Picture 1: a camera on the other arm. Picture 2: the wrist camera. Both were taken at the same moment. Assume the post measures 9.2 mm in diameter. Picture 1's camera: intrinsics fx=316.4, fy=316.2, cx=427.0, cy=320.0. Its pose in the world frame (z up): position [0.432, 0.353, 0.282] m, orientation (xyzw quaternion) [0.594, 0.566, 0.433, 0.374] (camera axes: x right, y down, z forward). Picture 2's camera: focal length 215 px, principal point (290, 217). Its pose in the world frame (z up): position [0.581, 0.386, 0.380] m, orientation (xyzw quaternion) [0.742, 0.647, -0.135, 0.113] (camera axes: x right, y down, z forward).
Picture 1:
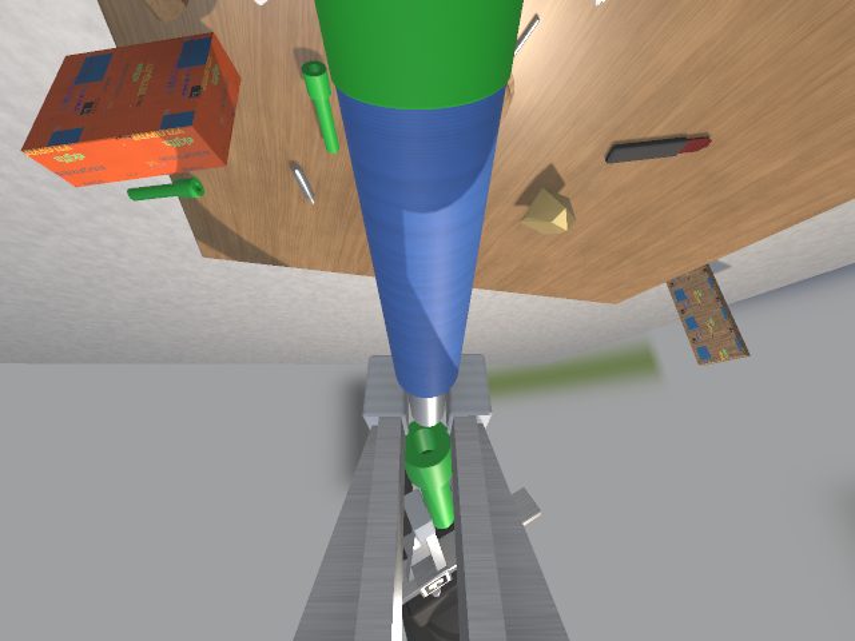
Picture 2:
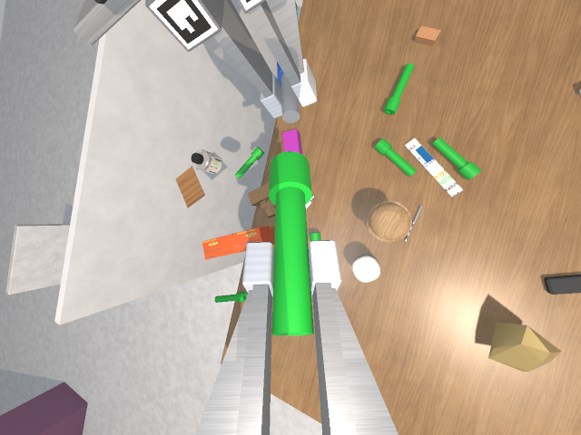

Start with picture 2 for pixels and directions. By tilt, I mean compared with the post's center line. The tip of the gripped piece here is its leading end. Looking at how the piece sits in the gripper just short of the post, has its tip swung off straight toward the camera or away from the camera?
Its tip has swung 16.0° away from the camera.
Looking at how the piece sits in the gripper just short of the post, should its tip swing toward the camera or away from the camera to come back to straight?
Its tip should swing 16.0° toward the camera.
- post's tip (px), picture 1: (427, 410)
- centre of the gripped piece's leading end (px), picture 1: (424, 440)
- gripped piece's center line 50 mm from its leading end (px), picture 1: (437, 497)
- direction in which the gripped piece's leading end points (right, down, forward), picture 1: [-0.11, -0.76, -0.64]
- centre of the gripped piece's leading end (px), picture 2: (289, 166)
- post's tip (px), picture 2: (291, 116)
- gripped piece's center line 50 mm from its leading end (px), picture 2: (291, 266)
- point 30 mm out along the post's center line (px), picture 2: (293, 168)
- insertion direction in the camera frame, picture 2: [-0.03, -0.96, 0.29]
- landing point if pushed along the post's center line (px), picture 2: (287, 116)
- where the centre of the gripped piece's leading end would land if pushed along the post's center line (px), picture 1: (422, 413)
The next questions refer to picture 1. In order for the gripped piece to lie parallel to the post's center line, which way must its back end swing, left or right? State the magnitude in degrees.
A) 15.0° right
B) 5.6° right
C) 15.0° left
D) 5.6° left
D
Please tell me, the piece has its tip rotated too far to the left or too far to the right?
Too far to the left.
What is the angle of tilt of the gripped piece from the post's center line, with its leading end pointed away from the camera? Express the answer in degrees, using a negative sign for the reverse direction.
15.1
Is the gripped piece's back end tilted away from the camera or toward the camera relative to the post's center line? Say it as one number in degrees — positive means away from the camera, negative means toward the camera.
-15.1
